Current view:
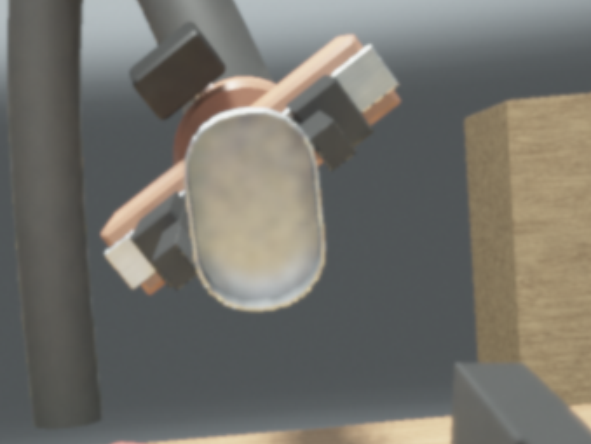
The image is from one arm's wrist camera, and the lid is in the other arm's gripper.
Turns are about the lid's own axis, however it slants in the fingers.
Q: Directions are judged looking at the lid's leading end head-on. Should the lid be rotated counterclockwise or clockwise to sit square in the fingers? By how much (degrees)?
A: Counterclockwise, 31°
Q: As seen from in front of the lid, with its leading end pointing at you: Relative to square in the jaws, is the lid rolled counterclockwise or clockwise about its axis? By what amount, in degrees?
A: Clockwise, 31°
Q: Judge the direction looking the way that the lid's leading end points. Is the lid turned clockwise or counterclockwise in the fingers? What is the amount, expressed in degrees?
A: Counterclockwise, 31°
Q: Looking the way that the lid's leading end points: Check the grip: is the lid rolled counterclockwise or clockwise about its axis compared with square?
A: Counterclockwise
